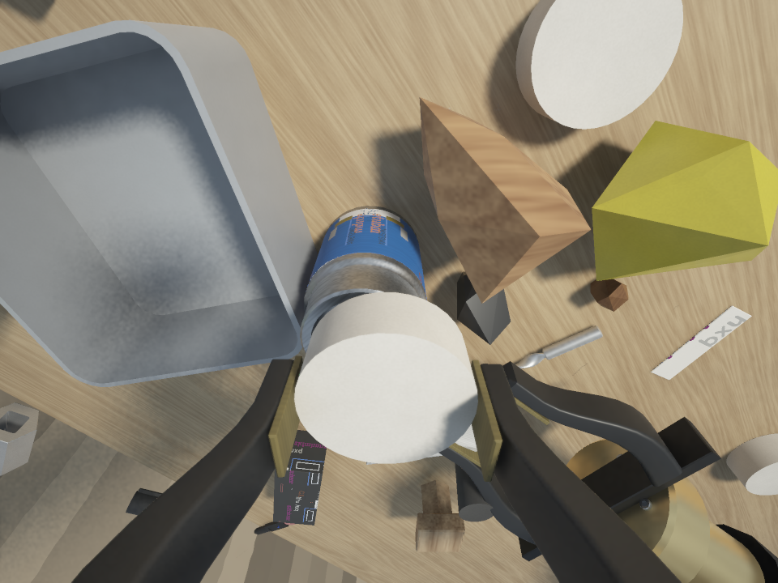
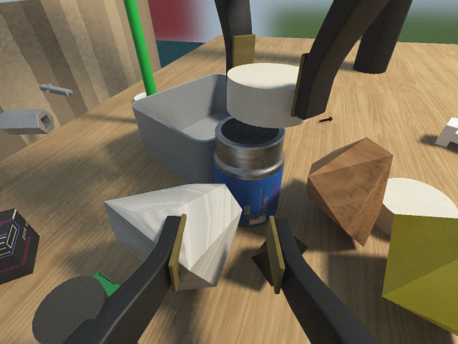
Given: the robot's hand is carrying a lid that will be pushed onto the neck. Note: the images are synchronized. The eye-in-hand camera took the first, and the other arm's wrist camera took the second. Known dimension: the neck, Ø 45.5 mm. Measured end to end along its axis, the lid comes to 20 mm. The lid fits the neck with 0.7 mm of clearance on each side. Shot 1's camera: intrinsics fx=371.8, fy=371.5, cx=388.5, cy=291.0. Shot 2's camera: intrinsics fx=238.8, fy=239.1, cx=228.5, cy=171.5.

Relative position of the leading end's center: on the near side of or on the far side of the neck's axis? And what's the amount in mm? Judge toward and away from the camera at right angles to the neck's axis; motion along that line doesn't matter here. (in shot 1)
7.0 mm to the near side
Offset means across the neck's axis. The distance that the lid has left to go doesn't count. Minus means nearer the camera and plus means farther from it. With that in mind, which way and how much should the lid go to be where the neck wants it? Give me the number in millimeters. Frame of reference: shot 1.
+7.0 mm
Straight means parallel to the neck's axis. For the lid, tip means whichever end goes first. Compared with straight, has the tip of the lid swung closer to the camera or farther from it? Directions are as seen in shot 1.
farther
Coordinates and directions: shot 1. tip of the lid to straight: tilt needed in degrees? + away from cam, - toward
-3°
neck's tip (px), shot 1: (362, 342)
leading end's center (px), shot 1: (387, 358)
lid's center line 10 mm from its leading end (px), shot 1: (386, 381)
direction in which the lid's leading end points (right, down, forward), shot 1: [0.01, -0.51, 0.86]
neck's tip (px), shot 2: (249, 128)
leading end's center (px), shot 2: (268, 108)
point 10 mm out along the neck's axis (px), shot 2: (250, 114)
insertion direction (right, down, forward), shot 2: [0.03, 0.77, 0.64]
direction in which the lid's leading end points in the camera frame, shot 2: [-0.01, 0.79, 0.61]
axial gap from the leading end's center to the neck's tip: 15.0 mm
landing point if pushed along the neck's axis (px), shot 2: (266, 131)
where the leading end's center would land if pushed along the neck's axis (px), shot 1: (387, 328)
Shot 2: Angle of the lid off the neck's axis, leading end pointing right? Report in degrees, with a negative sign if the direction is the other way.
-2
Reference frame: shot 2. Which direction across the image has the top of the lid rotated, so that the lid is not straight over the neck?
Right
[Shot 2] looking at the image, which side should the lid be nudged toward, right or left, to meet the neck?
left
